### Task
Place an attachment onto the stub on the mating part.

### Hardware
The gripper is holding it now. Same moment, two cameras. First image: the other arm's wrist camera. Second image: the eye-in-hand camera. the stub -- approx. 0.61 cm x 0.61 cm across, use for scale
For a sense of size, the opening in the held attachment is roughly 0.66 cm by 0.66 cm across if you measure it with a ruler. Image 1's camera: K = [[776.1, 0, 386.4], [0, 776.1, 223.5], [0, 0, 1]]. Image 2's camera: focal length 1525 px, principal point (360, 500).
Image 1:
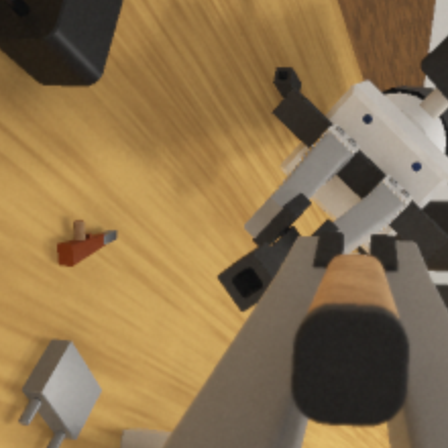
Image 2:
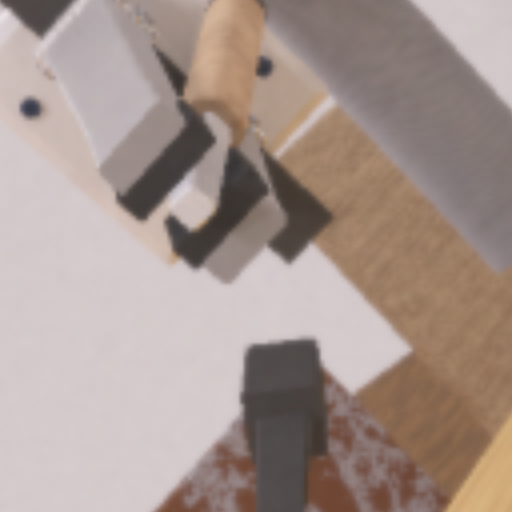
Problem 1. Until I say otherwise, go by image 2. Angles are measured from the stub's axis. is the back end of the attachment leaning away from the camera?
no

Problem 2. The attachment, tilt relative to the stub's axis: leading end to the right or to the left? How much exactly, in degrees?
0°

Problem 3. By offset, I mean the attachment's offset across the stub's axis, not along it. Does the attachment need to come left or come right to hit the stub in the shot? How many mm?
Left, 18.6 mm

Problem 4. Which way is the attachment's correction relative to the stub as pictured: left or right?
Left

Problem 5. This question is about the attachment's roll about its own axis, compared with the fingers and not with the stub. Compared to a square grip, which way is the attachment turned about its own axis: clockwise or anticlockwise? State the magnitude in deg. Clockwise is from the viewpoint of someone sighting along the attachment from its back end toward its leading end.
anticlockwise, 12°

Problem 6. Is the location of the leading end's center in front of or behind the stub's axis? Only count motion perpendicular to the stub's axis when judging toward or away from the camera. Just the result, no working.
behind
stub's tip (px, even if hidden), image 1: (355, 266)
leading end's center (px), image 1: (247, 282)
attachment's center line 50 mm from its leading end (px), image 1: (278, 253)
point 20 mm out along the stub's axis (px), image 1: (356, 259)
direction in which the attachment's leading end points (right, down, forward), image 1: [-0.02, 0.11, -0.99]
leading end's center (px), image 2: (286, 374)
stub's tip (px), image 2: (192, 209)
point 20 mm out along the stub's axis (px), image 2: (180, 261)
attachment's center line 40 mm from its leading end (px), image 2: (282, 487)
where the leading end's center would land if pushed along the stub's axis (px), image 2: (288, 345)
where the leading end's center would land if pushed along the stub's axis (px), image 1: (241, 287)
